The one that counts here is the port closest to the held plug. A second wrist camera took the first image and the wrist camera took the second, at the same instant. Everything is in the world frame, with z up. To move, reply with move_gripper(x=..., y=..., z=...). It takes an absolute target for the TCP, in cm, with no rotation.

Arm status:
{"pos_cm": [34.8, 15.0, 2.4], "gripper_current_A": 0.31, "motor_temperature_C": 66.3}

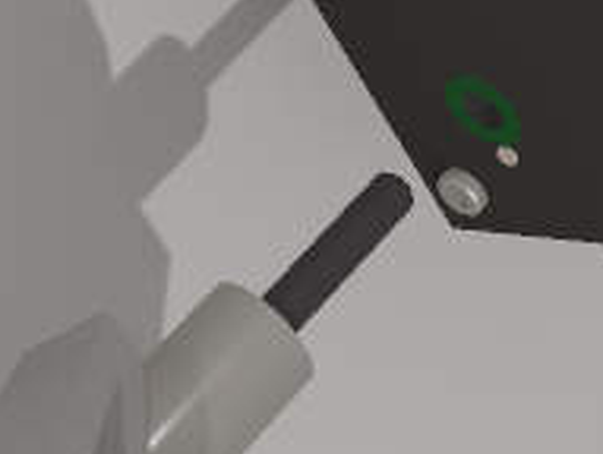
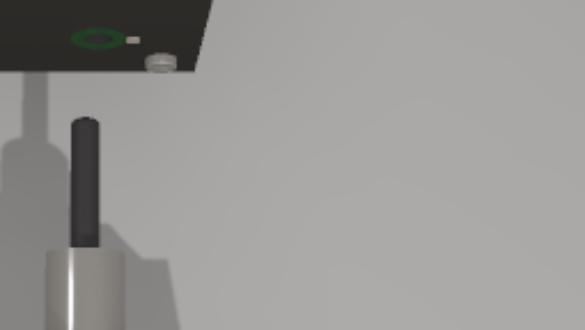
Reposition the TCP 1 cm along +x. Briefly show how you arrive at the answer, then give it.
Now at [34.8, 15.0, 2.4]
Move by [1.0, 0.0, 0.0]
x: 34.8 + 1.0 = 35.8
y: 15.0 + 0.0 = 15.0
z: 2.4 + 0.0 = 2.4
Answer: move_gripper(x=35.8, y=15.0, z=2.4)
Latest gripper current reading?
0.31 A
